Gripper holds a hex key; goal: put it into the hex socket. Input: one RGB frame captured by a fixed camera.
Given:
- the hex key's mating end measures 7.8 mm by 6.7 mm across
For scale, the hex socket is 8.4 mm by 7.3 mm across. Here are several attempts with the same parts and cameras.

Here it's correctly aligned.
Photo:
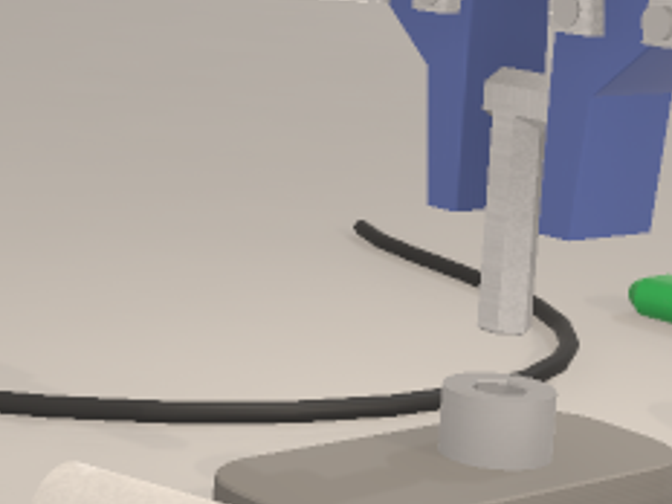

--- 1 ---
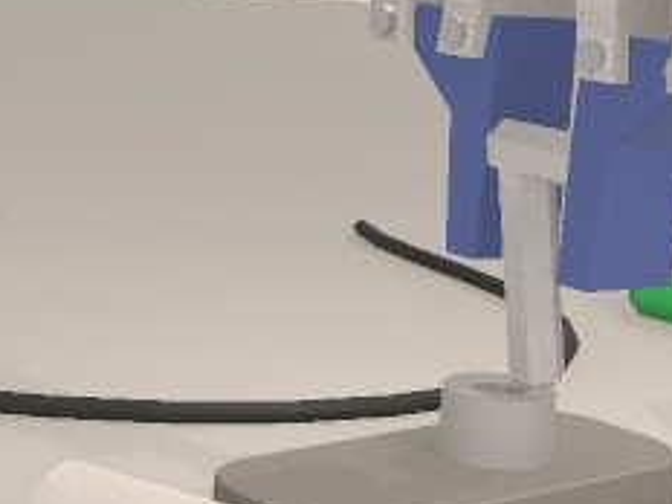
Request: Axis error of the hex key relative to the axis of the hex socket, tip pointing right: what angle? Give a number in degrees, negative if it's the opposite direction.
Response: 7
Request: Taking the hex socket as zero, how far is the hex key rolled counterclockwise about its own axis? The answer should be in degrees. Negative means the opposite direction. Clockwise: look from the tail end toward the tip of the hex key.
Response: -2
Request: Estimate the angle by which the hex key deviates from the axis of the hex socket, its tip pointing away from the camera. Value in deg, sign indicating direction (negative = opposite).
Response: 7
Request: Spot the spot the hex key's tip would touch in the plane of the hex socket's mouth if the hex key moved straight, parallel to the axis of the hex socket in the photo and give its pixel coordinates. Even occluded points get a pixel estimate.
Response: (536, 395)
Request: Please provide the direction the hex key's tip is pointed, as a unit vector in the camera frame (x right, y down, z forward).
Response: [0.07, 0.98, 0.18]

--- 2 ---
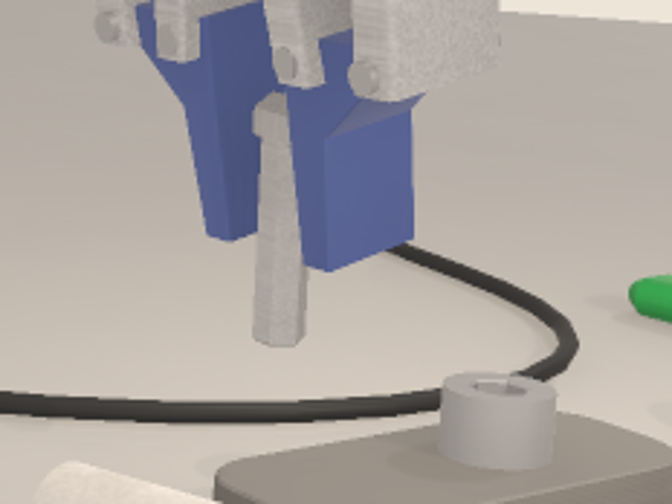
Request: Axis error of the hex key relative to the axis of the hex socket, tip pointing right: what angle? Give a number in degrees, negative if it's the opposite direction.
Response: 1
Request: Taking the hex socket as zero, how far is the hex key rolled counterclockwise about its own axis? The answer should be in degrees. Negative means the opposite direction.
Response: 0
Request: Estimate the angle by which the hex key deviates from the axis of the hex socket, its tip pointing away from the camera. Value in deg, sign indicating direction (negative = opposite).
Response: 5
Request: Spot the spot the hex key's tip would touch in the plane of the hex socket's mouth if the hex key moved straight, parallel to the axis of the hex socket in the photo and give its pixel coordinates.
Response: (277, 347)
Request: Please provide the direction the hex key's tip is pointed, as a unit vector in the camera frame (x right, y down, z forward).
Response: [-0.04, 0.98, 0.17]

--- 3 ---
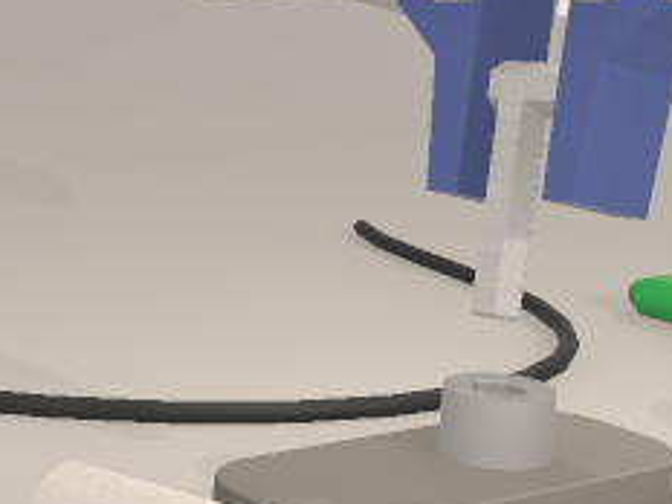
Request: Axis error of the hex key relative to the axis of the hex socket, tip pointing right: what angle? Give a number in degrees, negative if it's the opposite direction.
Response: -3
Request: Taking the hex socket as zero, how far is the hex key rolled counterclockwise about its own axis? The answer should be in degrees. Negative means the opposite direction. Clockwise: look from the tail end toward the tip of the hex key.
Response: 11
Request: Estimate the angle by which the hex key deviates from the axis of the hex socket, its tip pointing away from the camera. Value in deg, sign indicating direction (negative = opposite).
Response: -14
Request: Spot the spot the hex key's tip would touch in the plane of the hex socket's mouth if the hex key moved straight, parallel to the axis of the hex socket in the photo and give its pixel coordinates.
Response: (489, 384)
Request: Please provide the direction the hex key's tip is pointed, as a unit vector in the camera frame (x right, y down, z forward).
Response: [-0.15, 0.98, -0.15]
